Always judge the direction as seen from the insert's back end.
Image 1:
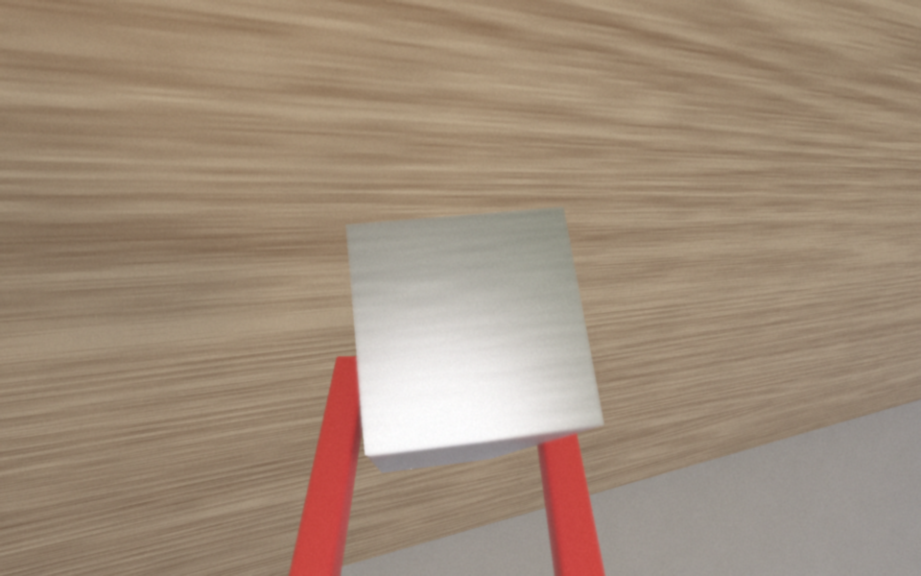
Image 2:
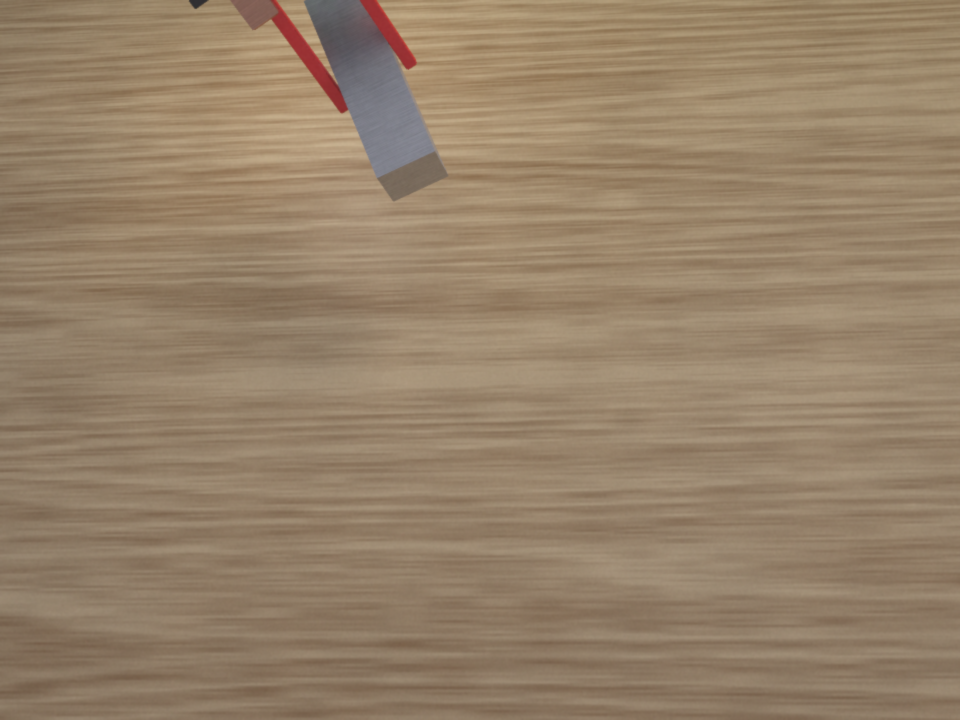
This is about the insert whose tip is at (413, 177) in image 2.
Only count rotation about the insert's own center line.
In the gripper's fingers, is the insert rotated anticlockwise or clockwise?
anticlockwise
